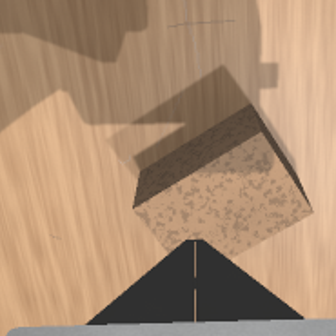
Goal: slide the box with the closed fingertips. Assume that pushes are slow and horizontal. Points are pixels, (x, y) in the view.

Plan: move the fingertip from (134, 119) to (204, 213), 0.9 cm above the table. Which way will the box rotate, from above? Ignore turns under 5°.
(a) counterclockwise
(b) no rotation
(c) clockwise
a
